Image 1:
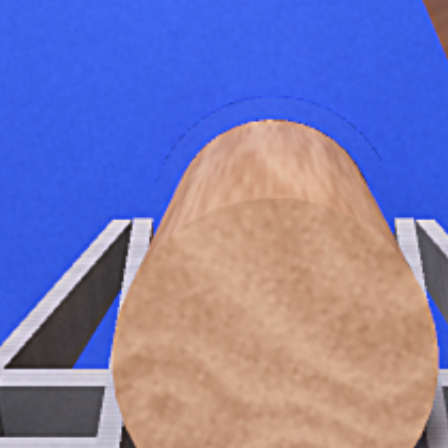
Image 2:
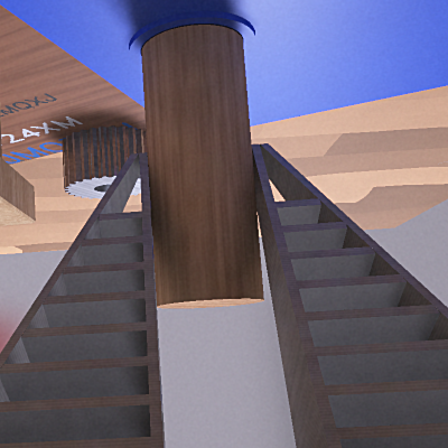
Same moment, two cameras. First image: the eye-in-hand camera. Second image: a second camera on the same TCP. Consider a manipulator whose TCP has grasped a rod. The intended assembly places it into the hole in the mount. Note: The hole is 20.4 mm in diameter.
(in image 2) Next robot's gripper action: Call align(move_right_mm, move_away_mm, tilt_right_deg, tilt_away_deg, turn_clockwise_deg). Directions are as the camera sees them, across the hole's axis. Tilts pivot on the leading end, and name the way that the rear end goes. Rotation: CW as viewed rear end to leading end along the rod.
align(0.0, -0.1, 0, 0, 0)
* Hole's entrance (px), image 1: [273, 220]
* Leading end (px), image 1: [272, 219]
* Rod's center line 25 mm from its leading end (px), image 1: [273, 272]
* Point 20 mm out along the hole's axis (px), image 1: [272, 260]
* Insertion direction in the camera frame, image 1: [0.00, 0.00, 1.00]
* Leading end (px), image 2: [191, 49]
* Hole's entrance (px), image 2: [191, 48]
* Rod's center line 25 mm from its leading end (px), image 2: [200, 171]
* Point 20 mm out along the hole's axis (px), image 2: [198, 145]
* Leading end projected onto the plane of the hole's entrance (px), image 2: [191, 48]
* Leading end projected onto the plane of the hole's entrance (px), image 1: [272, 219]
